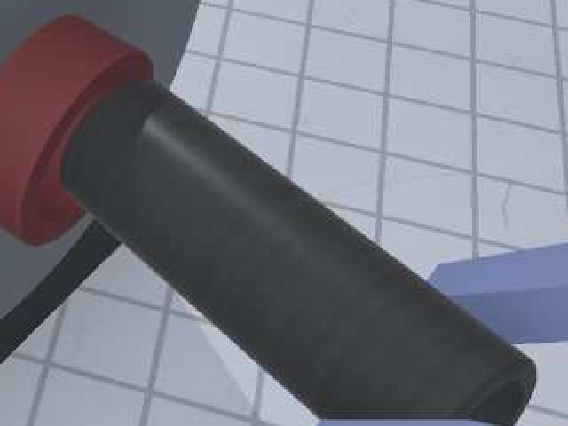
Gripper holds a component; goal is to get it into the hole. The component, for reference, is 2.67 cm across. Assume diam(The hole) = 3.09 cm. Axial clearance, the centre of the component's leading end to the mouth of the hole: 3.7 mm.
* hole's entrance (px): (89, 151)
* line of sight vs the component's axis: 57.3°
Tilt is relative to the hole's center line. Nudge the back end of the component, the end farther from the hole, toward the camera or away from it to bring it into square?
Away from it
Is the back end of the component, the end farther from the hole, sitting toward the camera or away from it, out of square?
Toward the camera
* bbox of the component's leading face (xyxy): [59, 79, 170, 200]
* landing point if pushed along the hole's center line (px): (99, 131)
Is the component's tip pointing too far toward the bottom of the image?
No
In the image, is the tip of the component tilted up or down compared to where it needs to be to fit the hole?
up
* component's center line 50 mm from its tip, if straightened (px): (364, 290)
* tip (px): (116, 141)
